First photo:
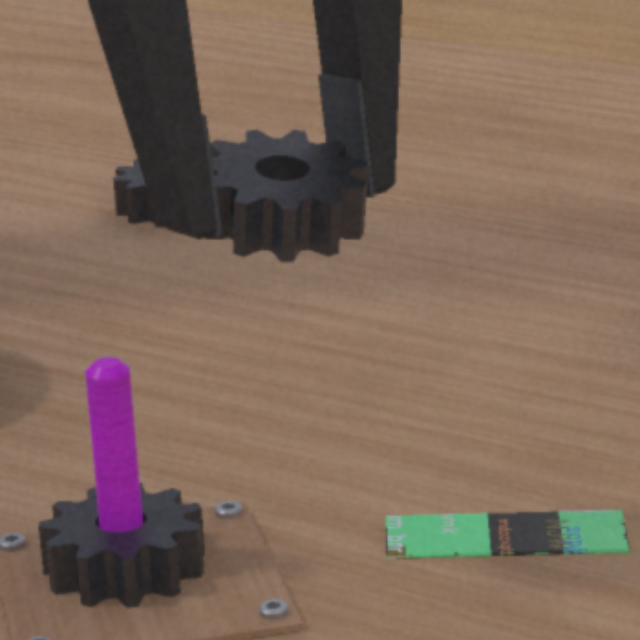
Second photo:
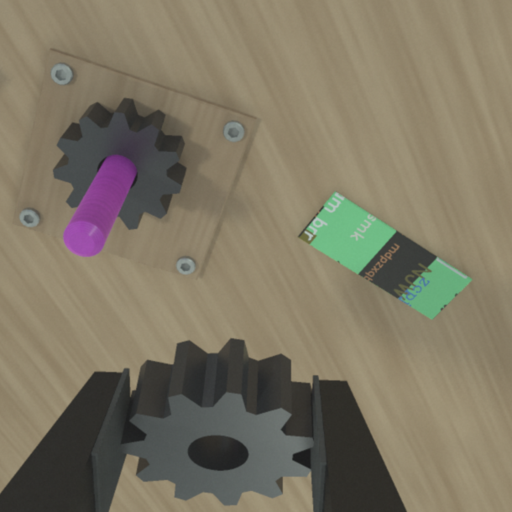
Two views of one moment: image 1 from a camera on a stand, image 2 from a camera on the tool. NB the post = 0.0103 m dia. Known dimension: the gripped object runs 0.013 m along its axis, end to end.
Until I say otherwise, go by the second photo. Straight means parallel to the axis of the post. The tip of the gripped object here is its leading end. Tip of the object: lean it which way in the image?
Right
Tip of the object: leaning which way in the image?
Left
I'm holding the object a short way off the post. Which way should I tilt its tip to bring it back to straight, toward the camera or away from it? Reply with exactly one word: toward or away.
away
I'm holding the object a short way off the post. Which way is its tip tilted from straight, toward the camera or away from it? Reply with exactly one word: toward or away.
toward
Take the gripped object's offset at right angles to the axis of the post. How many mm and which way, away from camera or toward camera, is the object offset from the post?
7.6 mm away from the camera.
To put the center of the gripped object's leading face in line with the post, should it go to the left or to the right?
left
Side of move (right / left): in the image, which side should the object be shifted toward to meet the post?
Left
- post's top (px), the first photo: (106,362)
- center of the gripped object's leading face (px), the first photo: (280,219)
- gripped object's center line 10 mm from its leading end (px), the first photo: (281,179)
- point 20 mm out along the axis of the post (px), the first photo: (99,281)
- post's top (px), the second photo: (81,243)
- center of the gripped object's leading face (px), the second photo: (222,398)
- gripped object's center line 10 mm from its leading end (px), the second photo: (219,440)
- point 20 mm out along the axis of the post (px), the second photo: (57,290)
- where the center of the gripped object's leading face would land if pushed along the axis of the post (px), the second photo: (232,310)
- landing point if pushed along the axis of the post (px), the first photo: (286,349)
